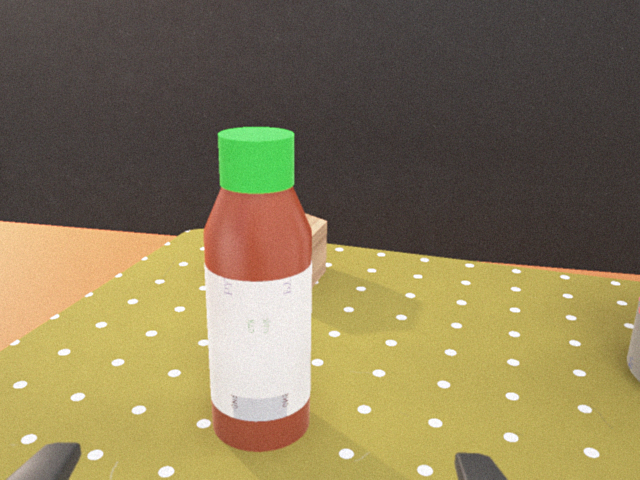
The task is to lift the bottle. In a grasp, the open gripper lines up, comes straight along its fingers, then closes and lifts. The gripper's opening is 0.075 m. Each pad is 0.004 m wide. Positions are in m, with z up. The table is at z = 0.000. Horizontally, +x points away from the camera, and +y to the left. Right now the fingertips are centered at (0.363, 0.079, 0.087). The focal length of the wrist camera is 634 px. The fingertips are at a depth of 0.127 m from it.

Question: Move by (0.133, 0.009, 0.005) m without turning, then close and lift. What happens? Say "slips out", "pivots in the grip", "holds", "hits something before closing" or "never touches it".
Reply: holds
